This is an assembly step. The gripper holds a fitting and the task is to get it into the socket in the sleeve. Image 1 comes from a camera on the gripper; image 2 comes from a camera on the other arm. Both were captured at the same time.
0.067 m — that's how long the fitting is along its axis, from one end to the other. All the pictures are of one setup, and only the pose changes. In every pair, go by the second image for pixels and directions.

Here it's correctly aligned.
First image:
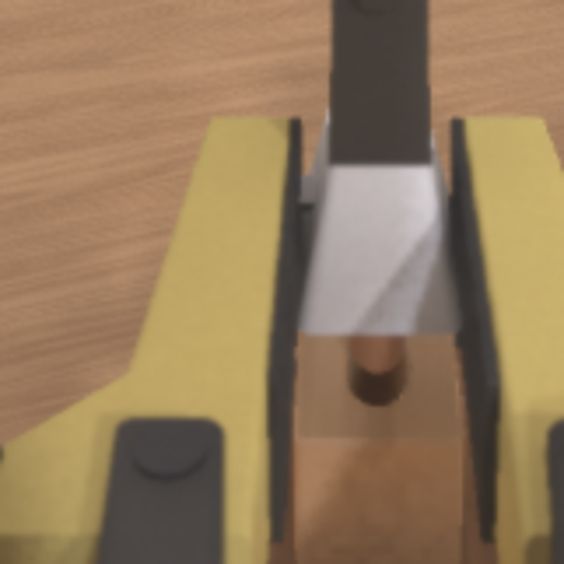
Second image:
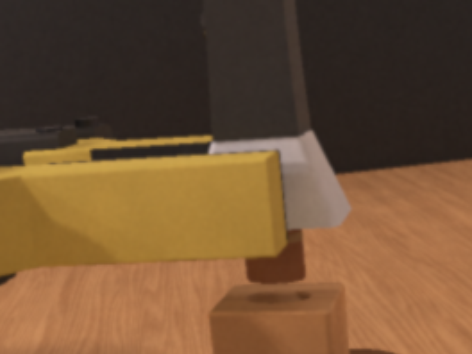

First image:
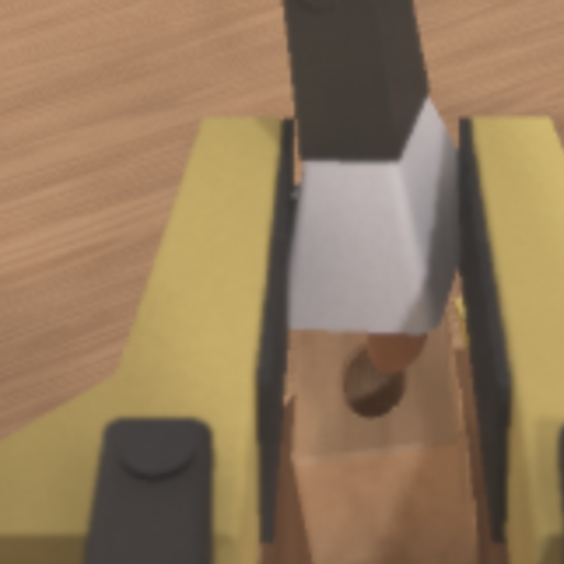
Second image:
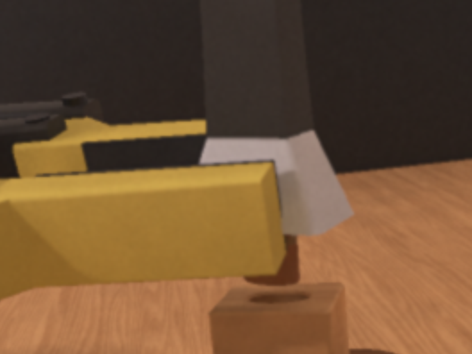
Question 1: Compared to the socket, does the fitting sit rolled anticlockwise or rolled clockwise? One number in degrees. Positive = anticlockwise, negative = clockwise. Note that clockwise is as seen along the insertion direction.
-14
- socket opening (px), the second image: [278, 296]
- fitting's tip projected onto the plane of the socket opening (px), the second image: [273, 302]

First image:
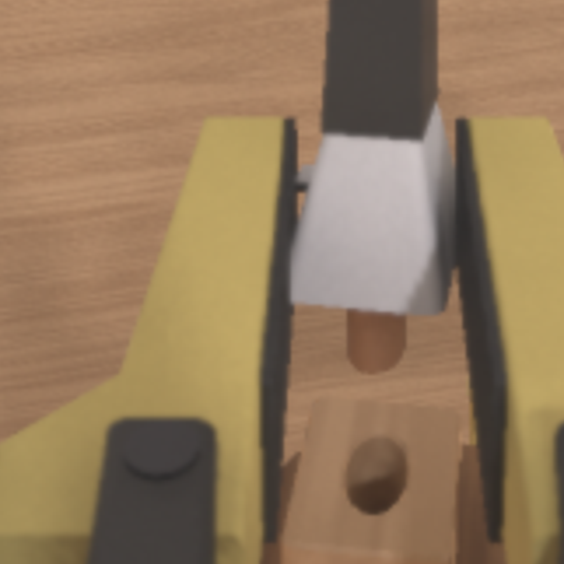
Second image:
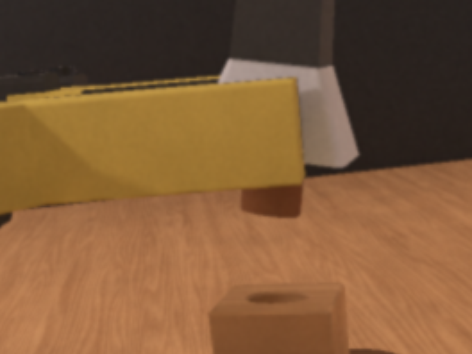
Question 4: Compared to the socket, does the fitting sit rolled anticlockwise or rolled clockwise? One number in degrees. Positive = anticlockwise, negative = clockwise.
-2
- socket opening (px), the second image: [278, 296]
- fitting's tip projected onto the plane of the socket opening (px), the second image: [278, 296]
